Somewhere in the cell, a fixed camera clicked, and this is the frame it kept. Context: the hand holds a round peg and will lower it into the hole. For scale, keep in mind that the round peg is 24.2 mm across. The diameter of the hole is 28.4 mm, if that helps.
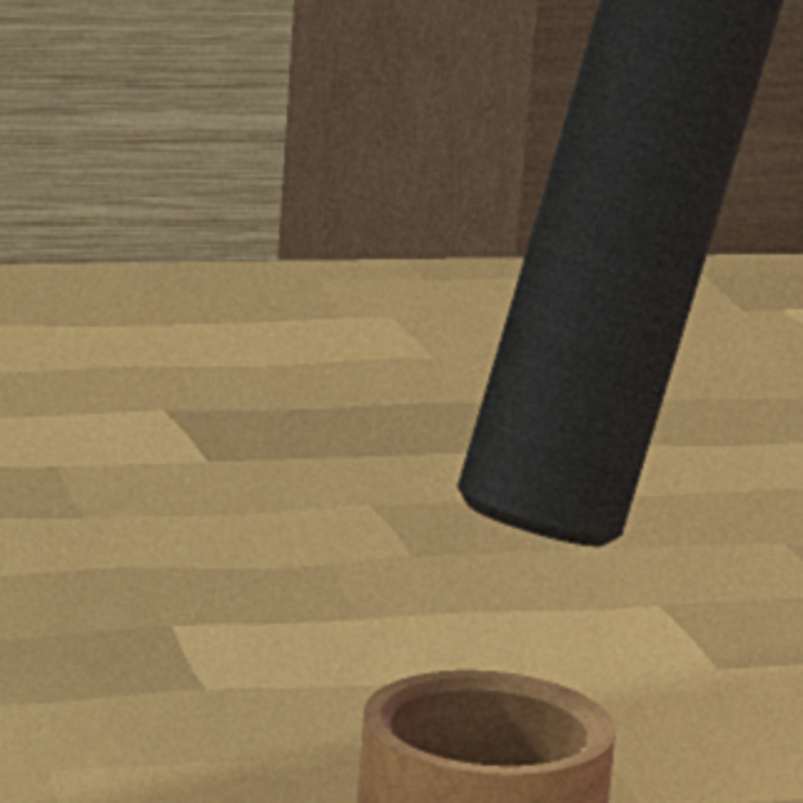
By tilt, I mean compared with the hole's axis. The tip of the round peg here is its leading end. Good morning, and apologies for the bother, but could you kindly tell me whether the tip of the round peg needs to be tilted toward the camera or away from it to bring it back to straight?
Away
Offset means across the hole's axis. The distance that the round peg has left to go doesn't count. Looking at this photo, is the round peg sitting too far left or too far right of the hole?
It's sitting too far right.
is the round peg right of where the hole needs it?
yes
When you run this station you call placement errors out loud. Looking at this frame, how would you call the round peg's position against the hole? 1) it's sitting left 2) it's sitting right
2
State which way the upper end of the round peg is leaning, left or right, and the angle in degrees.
Right, 11.4 degrees
